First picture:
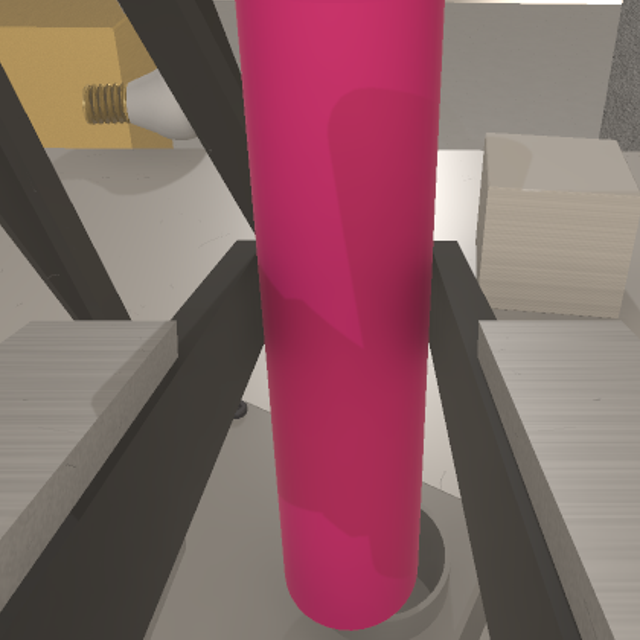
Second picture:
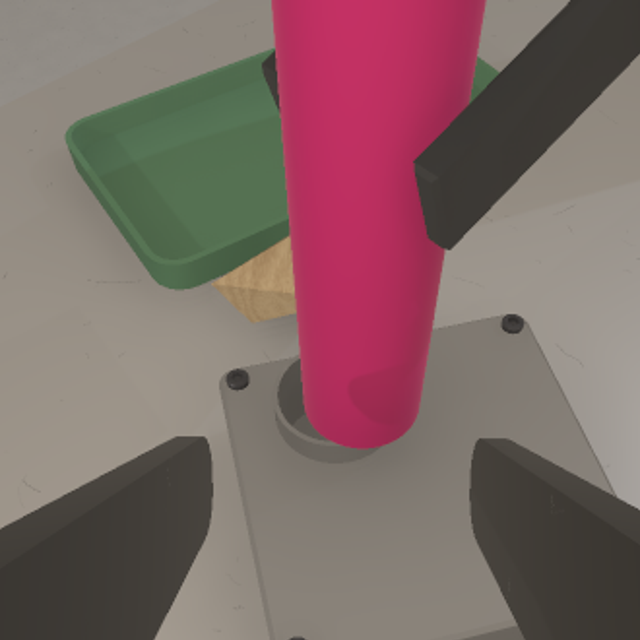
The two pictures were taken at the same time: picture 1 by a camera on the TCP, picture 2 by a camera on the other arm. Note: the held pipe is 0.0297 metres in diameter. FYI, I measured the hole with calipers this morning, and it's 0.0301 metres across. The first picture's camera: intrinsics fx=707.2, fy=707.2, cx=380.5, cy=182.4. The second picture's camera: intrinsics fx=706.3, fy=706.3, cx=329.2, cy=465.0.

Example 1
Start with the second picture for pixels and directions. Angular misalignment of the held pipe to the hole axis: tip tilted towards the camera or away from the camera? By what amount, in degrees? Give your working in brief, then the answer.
If it were straight, the held pipe would be seen about 36° from end-on
It's seen about 36° from end-on
Its upper end leans 36 - 36 = 0°
Final answer: 0 degrees

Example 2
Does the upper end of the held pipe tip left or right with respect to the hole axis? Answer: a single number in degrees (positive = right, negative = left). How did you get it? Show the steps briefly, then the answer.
Tip at [361, 399]
50 mm back along its center line: [367, 249]
If it were straight, that would be at [366, 247]
The difference has a component of 1.6 px right
At about 5.13 px/mm, that's 1.6 / 5.13 = 0.3 mm
Its upper end leans asin(0.3 / 50) = 0° that way
Final answer: 0

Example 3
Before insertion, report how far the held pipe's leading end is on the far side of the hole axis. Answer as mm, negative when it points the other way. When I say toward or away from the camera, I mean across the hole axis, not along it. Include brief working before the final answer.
The second picture: tip at [361, 399], hole at [335, 392]
The first picture: tip at [351, 562], hole at [379, 550]
Let g be the gap along the axis, d the offset away from the second picture's camera, and s the offset to the right in the second picture
s ≈ 6.7 mm
In the second picture it looks -1.8 mm out along the axis: 0.6 g + 0.8 d - 0.02 s = -1.8
In the first picture it looks -2.7 mm out along the axis: 0.58 g - 0.55 d - 0.61 s = -2.7
Solving: g = 0.2 mm, d = -2.3 mm
Final answer: -2.3

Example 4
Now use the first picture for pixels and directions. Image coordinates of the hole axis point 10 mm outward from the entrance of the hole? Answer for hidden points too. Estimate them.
[380, 521]

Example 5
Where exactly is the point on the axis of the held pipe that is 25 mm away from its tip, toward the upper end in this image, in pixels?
[349, 485]

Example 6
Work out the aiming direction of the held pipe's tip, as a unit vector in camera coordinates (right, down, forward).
[-0.01, 0.89, 0.46]

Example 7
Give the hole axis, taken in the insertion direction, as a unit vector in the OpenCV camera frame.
[-0.02, 0.89, 0.46]

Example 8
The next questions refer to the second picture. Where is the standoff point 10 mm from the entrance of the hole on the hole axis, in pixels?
[335, 368]

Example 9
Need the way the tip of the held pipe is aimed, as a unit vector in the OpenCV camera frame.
[0.02, 0.50, 0.86]

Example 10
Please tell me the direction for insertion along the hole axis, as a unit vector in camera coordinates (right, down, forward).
[0.02, 0.51, 0.86]

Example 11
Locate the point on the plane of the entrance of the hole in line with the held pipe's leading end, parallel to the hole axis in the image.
[361, 400]

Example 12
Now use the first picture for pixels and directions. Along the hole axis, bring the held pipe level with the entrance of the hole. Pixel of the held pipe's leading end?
[351, 563]

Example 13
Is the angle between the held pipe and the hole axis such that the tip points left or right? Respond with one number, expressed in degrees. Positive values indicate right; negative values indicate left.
+1

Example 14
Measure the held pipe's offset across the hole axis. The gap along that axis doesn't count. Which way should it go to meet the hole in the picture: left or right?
Right

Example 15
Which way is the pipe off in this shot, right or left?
It's off to the left.
